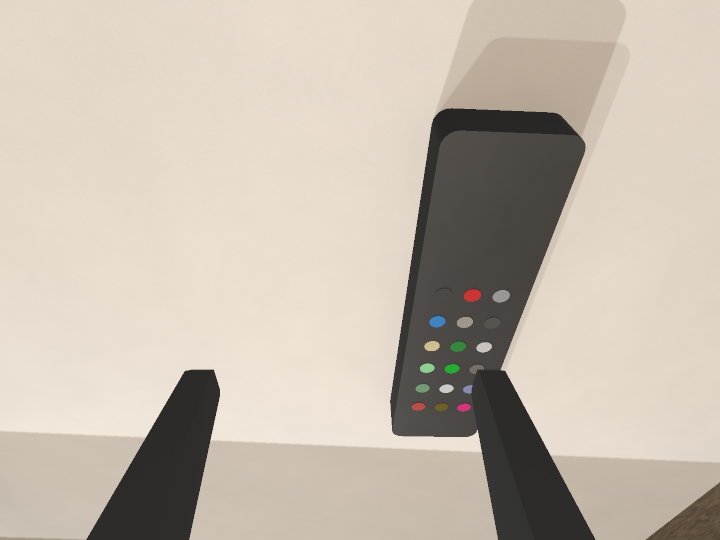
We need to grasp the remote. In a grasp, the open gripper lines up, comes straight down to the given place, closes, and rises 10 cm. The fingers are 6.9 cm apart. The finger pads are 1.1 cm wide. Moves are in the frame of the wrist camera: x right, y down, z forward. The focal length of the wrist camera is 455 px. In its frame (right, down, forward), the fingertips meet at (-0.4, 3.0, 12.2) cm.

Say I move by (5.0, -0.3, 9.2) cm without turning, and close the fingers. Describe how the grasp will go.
It's held firmly, and lifts cleanly.

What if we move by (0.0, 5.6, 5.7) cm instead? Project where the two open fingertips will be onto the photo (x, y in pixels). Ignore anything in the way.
(262, 487) and (437, 487)

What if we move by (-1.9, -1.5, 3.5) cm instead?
(192, 311) and (393, 312)
